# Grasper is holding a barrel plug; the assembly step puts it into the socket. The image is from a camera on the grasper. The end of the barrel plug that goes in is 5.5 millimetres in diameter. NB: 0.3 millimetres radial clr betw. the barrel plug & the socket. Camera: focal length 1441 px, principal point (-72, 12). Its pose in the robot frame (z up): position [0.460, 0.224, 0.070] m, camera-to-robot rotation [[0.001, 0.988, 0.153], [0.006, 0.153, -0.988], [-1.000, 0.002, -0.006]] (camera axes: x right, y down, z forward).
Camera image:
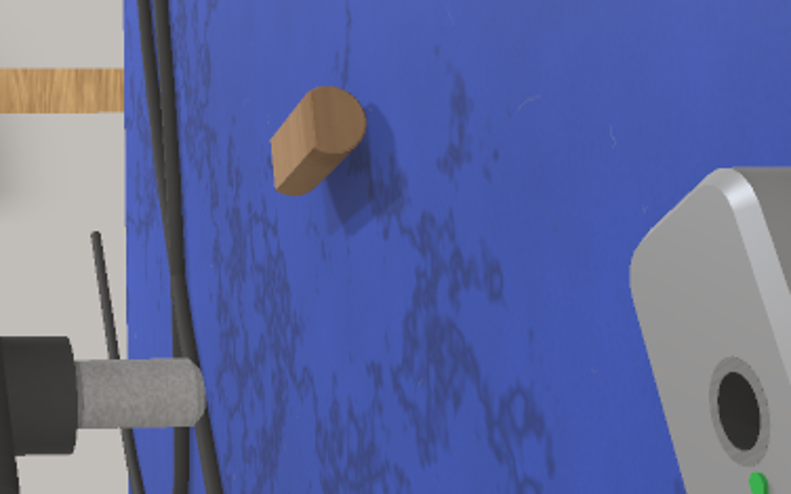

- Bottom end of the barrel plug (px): (199, 392)
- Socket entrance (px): (738, 411)
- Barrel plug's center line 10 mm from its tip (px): (79, 394)
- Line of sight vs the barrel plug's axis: 76°
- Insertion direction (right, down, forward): [1.00, 0.00, 0.01]
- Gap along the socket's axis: 43.2 mm
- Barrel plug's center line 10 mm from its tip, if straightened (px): (78, 392)
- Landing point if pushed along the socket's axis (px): (717, 390)
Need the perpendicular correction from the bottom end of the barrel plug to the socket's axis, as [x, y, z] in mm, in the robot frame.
[0.4, 3.2, 0.0]
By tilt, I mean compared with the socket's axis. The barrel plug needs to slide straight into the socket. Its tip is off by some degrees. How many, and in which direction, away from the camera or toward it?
4 degrees, away from the camera.
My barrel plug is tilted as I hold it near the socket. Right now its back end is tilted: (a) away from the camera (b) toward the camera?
b
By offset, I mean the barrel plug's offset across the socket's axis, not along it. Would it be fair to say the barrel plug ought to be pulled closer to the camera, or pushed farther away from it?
pulled
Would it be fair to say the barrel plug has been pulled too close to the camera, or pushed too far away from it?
pushed
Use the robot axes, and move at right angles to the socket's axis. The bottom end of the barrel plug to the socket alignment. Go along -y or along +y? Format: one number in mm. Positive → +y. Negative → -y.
3.2
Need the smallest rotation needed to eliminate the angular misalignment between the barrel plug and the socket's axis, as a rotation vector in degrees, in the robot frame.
[4, 1, 0]
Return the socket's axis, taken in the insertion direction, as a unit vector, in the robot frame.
[0.00, 0.00, -1.00]
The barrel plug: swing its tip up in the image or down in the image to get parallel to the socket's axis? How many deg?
Down, 1°
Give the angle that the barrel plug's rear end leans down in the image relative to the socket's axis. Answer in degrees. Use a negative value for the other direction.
1
